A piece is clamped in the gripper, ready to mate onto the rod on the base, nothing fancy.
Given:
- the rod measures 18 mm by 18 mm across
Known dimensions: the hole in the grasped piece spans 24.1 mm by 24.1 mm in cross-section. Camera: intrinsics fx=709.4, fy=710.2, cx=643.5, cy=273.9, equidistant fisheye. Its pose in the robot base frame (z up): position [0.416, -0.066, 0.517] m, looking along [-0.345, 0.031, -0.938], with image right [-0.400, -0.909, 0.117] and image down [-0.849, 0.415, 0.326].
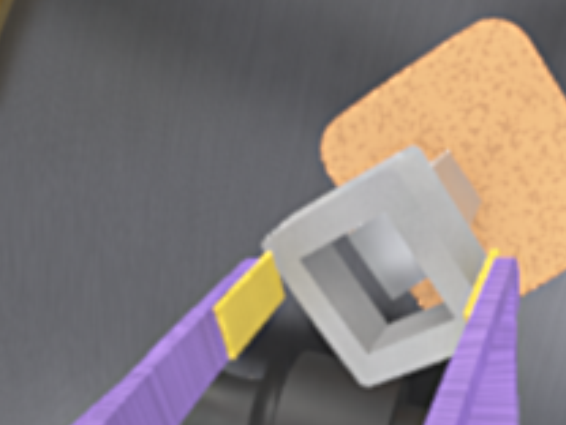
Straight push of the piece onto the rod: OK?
Not yet. Tilt the piece's back end 13° to the right and 11° toward the top of the picture, pivoting on its leading end. Roll it 4° anticlockwise, as seen from its back end. Then slide it straight on.
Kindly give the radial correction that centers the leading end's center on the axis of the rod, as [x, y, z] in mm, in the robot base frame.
[0.0, 2.3, 0.0]
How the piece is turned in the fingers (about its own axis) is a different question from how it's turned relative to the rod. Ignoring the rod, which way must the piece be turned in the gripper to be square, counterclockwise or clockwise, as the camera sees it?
It must be turned clockwise in the gripper.
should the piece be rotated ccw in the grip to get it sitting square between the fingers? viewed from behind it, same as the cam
no
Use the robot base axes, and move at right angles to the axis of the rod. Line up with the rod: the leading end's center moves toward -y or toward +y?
+y
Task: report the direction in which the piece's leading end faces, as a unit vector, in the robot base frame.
[0.08, -0.29, -0.95]
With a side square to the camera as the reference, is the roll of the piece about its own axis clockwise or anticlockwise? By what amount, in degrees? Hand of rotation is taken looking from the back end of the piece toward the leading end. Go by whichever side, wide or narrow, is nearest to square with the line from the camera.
20° clockwise
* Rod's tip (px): (400, 247)
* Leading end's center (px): (397, 260)
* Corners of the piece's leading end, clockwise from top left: (285, 219), (417, 141), (520, 305), (383, 358)
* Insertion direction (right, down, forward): [-0.12, -0.33, 0.94]
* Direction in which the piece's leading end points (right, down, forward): [0.12, -0.50, 0.86]
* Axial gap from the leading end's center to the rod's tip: 12.9 mm
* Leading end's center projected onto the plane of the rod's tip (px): (409, 242)
